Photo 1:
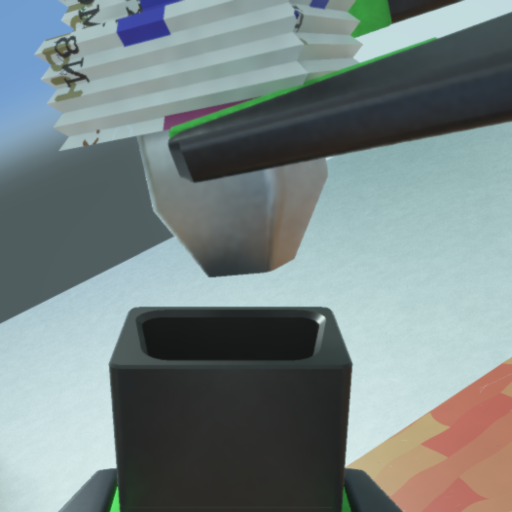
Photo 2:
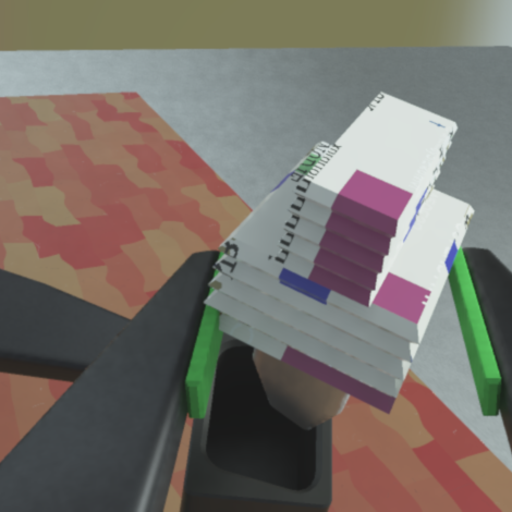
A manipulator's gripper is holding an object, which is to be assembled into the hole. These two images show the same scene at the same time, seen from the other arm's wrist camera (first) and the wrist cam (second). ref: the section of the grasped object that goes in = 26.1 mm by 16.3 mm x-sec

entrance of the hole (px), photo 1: [230, 332]
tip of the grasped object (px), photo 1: [247, 268]
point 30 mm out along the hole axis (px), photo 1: [230, 131]
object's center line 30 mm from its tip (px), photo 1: [210, 65]
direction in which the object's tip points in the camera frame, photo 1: [0.19, 0.93, 0.31]
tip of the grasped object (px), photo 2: [301, 393]
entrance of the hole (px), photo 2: [265, 404]
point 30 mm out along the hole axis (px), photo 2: [291, 298]
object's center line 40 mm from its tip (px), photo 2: [368, 202]
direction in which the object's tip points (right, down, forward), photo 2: [-0.26, 0.86, 0.45]
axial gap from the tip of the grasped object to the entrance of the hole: 8.9 mm
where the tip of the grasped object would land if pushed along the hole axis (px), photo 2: [293, 421]
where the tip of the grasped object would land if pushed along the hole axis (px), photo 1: [246, 320]
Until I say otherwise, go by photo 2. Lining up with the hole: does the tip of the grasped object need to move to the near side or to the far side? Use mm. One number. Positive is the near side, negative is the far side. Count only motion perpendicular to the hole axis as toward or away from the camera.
-1.6
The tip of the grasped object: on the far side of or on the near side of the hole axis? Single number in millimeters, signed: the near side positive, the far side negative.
1.6
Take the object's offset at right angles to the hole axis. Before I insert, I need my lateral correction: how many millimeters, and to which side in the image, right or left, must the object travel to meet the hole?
5.6 mm, left
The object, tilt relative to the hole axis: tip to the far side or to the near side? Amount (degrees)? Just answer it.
near side, 11°
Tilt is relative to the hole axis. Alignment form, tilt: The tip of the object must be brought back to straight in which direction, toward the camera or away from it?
The tip must be brought back 11° away from the camera.
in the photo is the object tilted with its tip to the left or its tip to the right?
left
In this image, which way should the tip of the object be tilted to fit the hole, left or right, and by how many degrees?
Right, 3 degrees
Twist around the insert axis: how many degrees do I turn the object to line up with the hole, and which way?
23°, counterclockwise
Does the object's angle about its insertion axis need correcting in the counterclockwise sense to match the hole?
Yes.
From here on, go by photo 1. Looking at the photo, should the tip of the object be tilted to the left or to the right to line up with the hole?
To the left.
